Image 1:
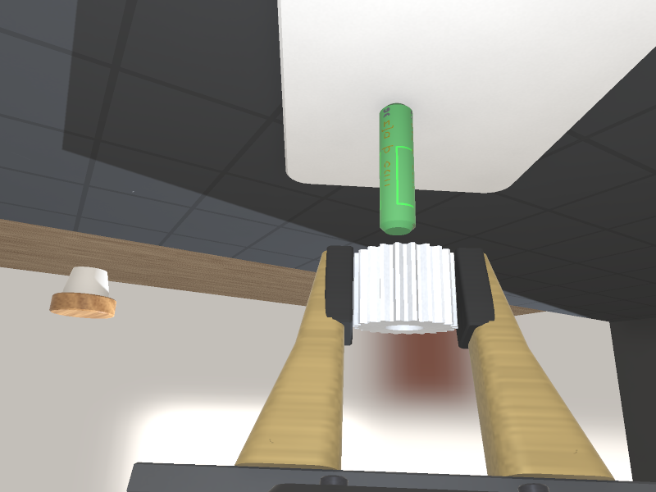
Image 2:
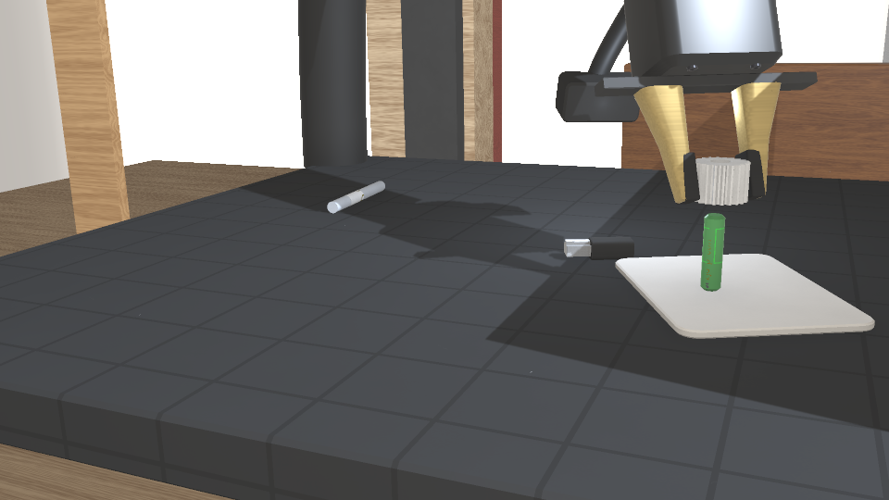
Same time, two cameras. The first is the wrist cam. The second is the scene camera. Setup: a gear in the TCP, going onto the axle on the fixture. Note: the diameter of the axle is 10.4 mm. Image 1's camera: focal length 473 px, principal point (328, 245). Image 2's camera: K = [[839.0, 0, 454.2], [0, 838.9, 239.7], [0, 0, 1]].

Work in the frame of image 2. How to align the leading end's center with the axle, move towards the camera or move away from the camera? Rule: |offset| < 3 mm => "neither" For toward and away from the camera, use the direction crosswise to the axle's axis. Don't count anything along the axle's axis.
neither
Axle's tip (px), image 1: (397, 231)
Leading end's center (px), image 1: (402, 257)
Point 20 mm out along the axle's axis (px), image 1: (398, 299)
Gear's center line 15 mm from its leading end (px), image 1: (403, 309)
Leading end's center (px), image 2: (718, 199)
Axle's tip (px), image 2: (715, 214)
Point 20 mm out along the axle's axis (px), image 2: (717, 176)
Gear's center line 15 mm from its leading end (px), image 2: (720, 170)
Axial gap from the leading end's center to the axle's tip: 7.7 mm
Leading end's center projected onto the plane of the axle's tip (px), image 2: (717, 214)
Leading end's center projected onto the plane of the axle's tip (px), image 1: (402, 231)
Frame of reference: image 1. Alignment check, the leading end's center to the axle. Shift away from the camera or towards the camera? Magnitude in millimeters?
Towards, 0.2 mm
